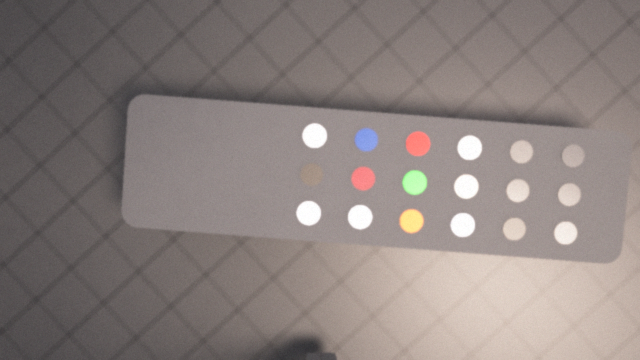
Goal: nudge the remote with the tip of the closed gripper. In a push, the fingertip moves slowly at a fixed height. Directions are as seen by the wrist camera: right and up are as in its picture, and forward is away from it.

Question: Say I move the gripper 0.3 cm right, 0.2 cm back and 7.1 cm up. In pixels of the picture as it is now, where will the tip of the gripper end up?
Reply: [329, 147]

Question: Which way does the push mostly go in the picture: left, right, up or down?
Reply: up

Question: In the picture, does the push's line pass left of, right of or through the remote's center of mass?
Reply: Left of it

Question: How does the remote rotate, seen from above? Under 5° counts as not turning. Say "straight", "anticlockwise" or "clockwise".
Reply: clockwise
